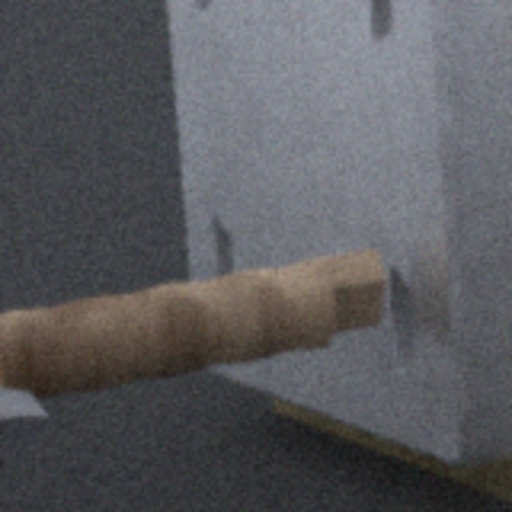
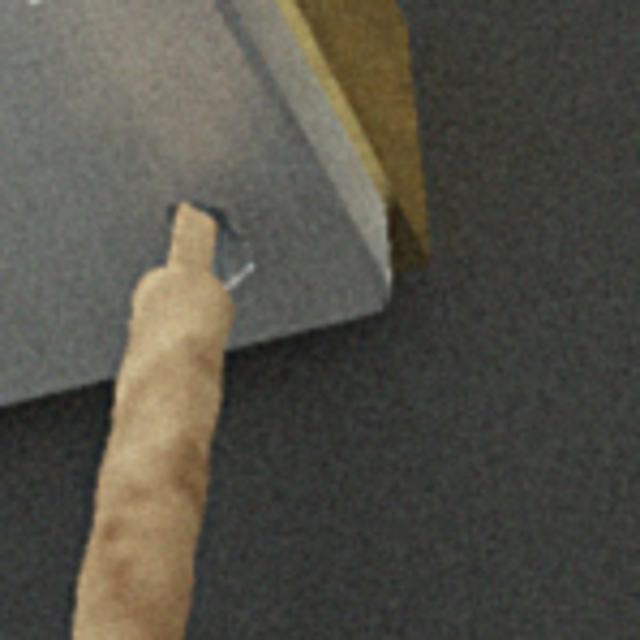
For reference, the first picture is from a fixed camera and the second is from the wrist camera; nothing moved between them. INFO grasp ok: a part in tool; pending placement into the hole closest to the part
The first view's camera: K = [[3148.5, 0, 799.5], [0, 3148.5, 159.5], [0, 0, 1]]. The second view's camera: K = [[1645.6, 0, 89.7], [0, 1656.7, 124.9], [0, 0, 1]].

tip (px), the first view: (378, 293)
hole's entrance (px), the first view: (402, 321)
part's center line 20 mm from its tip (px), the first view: (227, 320)
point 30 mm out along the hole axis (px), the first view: (188, 362)
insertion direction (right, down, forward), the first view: [0.80, -0.14, 0.58]
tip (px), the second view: (194, 241)
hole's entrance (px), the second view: (214, 243)
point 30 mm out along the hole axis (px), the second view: (210, 501)
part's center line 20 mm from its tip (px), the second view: (164, 418)
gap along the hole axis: 3.0 mm
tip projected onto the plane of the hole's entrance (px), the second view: (195, 218)
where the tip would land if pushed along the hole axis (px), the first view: (399, 289)
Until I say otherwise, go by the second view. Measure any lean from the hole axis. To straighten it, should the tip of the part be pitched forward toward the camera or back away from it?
The tip should be pitched back away from the camera.
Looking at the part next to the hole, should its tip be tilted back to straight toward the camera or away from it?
Its tip should be tilted back away from the camera.
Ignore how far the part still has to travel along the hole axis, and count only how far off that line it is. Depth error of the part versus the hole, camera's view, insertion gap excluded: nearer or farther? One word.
nearer
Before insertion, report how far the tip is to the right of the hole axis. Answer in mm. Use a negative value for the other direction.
-2.0
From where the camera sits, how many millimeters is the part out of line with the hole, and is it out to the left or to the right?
2.0 mm, to the left
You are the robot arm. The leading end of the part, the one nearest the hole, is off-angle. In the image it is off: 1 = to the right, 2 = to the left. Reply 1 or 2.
1
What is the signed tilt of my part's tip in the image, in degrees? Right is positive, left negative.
7°
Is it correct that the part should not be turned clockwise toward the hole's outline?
Yes
